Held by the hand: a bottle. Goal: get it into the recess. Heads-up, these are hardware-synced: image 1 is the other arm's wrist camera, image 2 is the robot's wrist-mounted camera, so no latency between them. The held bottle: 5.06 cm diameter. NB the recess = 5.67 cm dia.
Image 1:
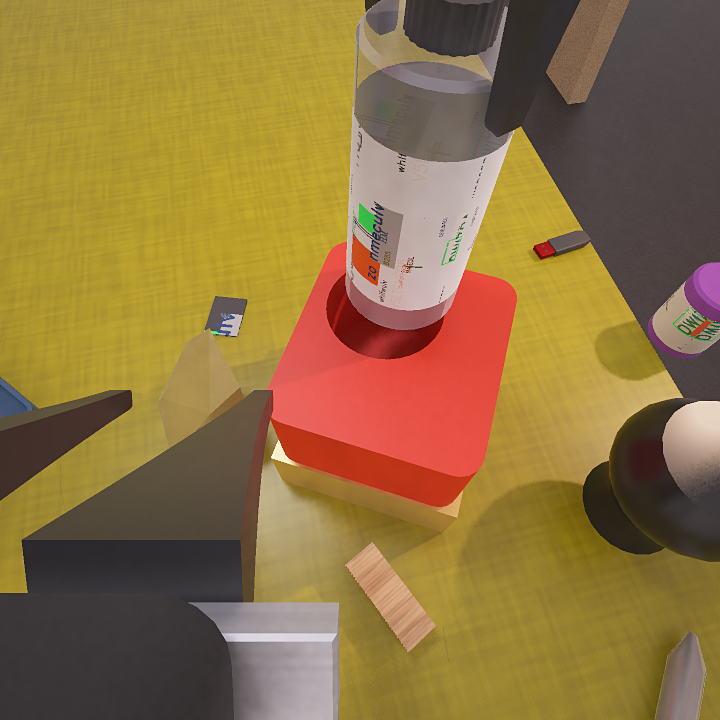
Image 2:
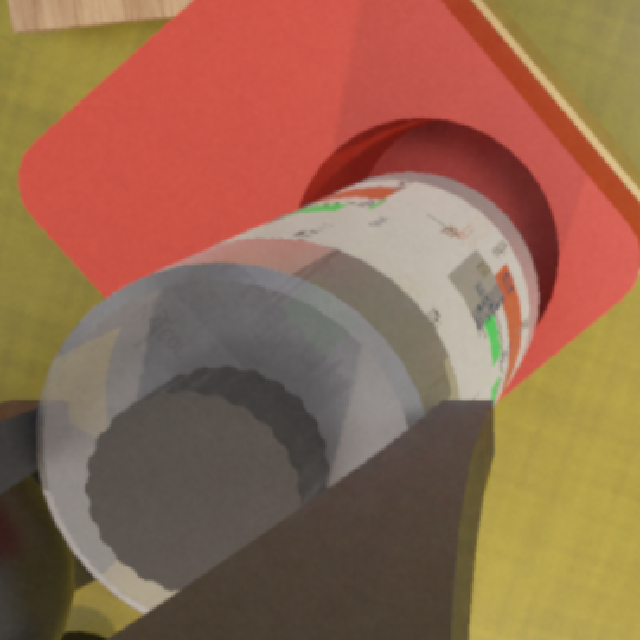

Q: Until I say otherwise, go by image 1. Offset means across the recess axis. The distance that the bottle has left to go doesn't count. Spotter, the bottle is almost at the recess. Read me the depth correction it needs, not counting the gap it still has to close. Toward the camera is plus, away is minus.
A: +5 mm
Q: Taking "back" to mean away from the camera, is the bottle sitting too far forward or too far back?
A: too far back
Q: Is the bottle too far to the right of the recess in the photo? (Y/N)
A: Y
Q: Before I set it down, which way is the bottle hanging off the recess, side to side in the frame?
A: Right
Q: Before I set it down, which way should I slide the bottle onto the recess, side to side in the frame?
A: Left
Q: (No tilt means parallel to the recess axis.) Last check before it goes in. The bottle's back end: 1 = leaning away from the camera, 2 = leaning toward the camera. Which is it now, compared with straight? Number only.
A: 1
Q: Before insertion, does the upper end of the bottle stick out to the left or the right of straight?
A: right
